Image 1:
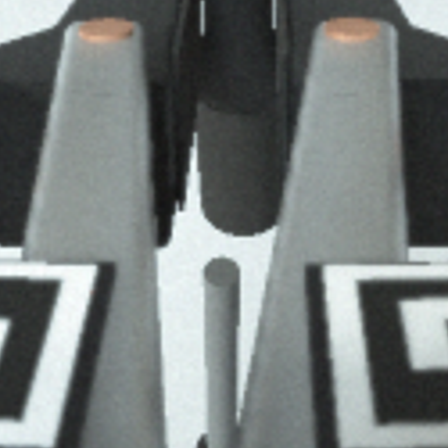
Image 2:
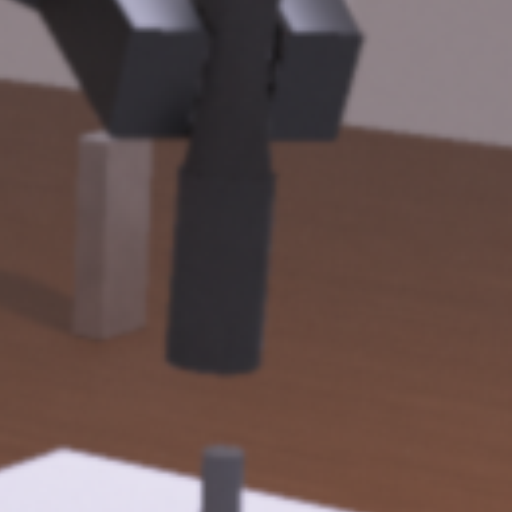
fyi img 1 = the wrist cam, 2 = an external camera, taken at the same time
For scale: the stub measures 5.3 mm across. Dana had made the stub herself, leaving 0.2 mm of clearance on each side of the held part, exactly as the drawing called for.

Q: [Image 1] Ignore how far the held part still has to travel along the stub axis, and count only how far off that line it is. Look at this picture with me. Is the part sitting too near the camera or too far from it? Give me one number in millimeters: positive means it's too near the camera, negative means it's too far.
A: -3.0 mm
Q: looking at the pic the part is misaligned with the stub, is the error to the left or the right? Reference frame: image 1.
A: to the right
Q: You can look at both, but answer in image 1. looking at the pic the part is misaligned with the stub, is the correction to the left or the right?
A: to the left
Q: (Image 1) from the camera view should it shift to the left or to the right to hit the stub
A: to the left
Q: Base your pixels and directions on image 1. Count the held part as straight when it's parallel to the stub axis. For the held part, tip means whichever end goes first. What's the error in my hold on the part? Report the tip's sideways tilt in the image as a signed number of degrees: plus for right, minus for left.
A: 2.1°
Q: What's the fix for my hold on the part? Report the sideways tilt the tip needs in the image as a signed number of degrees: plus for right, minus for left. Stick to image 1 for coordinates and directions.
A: -2.1°
